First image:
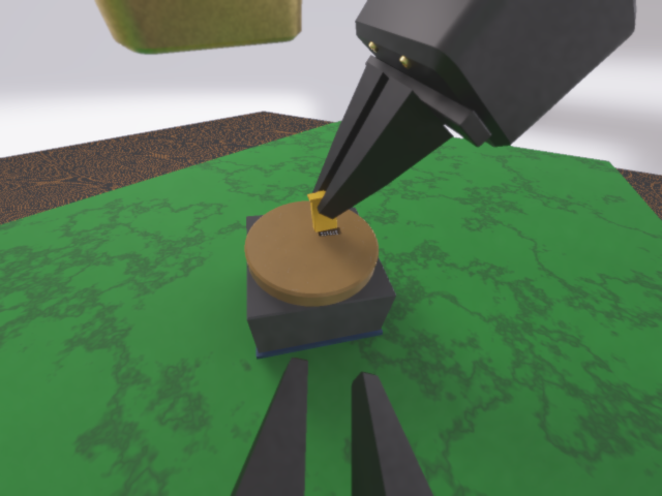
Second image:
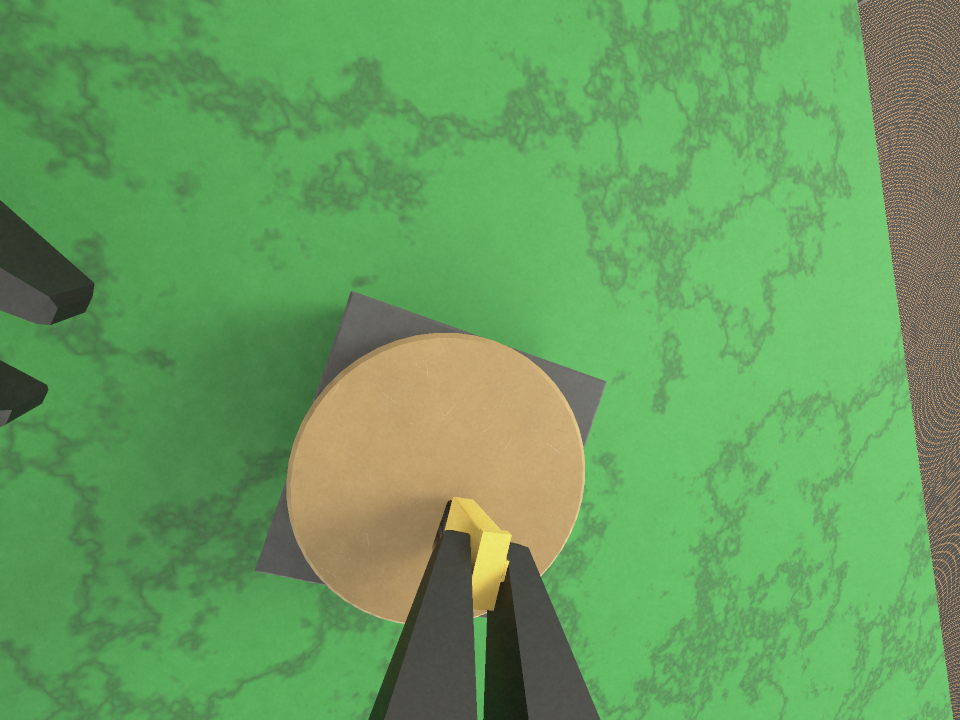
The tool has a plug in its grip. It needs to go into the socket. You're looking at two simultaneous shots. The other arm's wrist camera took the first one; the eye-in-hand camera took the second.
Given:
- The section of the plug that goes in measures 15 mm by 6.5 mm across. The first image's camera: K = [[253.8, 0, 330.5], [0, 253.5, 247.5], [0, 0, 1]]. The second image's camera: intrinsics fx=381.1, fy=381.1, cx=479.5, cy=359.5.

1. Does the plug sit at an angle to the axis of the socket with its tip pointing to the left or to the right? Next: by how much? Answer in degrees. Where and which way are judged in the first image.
Right, 7°

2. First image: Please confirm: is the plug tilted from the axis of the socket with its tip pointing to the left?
No

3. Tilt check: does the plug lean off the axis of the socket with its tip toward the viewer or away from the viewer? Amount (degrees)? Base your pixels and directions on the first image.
Toward, 6°

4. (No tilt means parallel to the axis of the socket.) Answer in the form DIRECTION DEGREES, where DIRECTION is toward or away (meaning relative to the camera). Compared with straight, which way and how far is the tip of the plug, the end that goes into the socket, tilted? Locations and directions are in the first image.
toward 6

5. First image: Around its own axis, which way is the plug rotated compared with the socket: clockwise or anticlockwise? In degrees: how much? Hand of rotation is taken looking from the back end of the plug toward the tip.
Anticlockwise, 3°

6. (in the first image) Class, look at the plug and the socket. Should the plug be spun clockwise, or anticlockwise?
clockwise

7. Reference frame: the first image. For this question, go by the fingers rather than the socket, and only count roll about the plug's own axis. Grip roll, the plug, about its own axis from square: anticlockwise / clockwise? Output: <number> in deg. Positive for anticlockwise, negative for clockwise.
2

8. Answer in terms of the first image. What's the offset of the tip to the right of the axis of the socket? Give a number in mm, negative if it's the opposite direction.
-3.1

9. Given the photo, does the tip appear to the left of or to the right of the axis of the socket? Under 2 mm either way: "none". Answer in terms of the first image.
Left
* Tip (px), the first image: [325, 227]
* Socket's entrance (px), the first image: [329, 231]
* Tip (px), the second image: [456, 524]
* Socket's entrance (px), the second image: [451, 528]
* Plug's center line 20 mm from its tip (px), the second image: [481, 561]
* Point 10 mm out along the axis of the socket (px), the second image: [455, 547]
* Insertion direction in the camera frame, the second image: [-0.18, -0.06, 0.98]
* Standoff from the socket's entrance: 4.0 mm
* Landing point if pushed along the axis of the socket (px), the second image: [455, 518]
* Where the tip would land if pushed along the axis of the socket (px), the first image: [324, 231]

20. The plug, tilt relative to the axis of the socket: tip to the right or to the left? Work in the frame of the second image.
Left

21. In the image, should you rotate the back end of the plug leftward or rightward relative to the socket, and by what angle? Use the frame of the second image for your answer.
Leftward, 10°
